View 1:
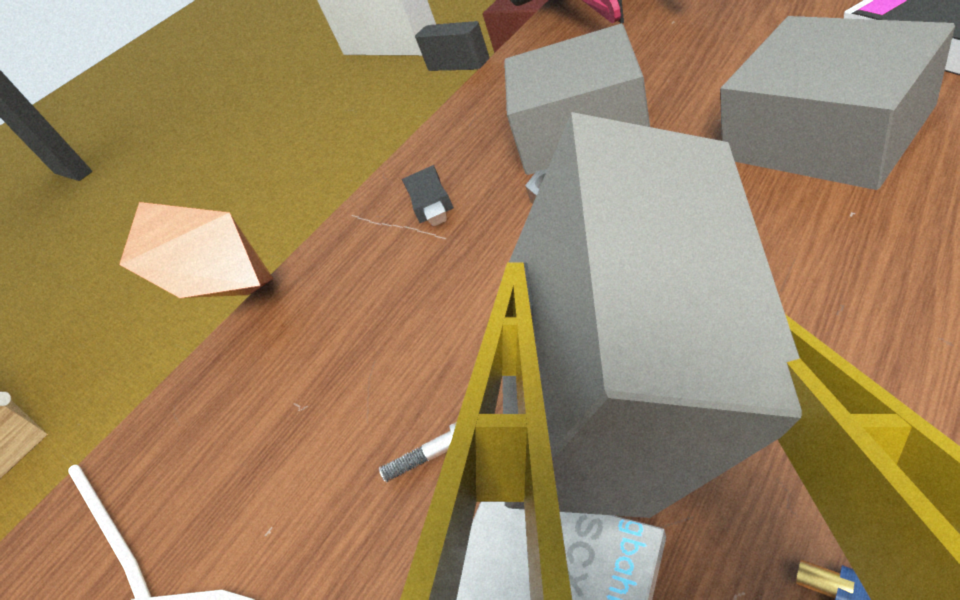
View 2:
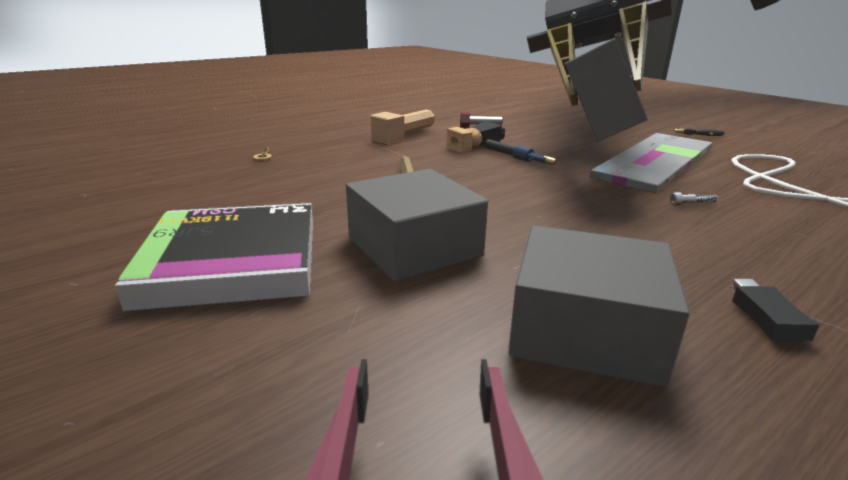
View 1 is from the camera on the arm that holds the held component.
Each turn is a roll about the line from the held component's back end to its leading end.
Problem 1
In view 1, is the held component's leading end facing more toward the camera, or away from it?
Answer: Away

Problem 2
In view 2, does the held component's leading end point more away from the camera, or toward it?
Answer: Toward

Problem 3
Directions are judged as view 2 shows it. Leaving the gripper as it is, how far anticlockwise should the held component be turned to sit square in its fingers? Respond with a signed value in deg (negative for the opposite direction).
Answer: -13

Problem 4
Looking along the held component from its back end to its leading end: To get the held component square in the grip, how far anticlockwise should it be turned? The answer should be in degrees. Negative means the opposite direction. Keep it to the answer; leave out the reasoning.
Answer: 13

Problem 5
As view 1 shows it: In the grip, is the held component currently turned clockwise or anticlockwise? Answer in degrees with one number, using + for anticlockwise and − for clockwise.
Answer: -13
